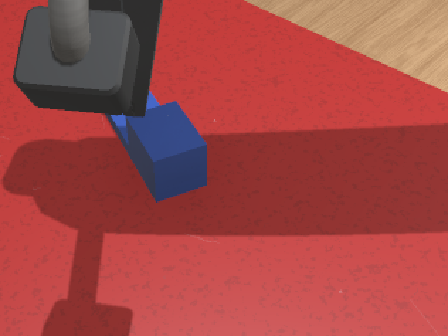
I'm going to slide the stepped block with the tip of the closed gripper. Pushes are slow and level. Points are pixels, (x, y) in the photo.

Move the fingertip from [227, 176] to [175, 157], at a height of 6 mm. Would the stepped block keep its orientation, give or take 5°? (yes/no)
no
